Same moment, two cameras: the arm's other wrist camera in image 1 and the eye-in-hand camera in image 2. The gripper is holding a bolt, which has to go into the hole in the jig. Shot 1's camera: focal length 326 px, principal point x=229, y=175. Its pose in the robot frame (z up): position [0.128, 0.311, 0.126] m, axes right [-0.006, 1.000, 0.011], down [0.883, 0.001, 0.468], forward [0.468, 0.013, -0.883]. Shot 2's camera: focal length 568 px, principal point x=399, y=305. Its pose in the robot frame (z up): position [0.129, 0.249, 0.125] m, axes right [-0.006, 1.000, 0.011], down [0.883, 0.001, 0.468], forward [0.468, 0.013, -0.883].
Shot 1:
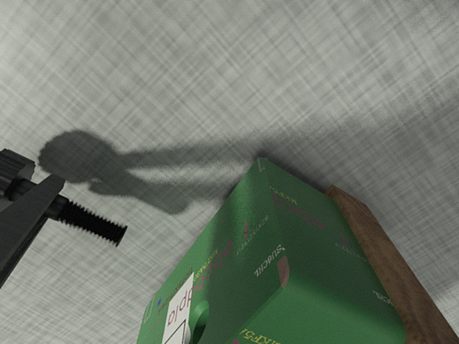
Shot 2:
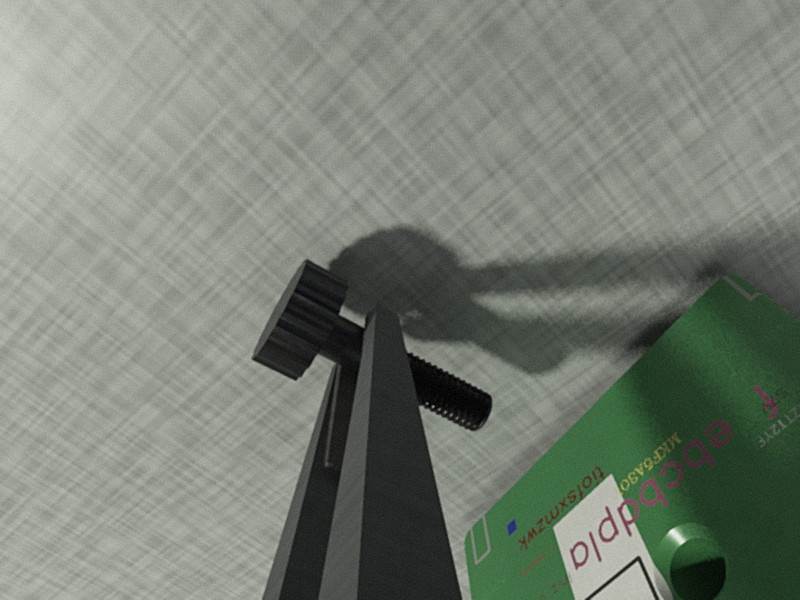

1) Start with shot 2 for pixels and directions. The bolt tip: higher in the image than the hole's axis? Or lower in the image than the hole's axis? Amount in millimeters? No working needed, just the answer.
8.3 mm higher
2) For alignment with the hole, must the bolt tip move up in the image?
No
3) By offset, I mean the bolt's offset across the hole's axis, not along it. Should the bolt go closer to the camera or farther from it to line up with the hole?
Closer
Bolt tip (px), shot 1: x=122, y=236
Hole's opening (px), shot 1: x=196, y=324
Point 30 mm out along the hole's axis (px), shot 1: x=106, y=288
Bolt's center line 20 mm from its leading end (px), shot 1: x=74, y=215
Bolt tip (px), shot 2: x=480, y=412
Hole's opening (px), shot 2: x=688, y=566
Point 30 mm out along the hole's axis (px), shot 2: x=561, y=502
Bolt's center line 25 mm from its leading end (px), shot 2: x=389, y=365
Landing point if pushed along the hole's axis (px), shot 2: x=579, y=464
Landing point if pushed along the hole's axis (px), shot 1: x=187, y=266
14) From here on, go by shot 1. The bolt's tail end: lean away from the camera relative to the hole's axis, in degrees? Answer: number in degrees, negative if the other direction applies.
+0.4
